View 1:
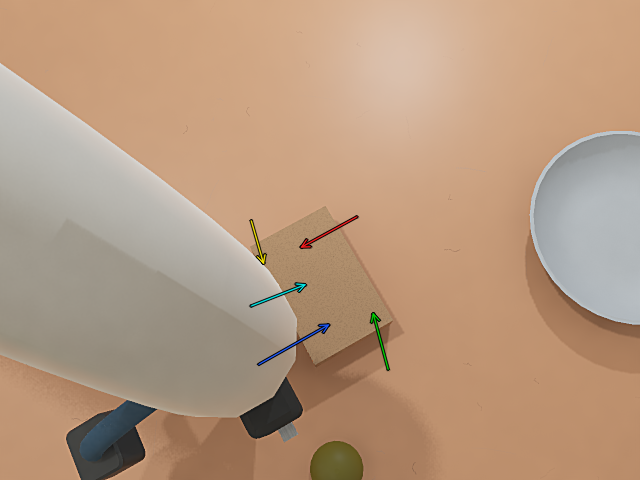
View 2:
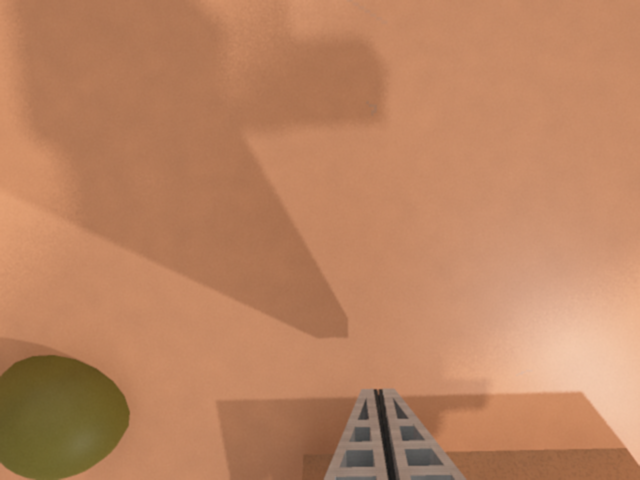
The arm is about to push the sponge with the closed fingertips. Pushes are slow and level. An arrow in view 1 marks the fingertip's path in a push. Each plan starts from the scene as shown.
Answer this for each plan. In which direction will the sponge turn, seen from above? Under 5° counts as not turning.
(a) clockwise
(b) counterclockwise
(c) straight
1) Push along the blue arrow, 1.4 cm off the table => b
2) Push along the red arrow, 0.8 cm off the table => b
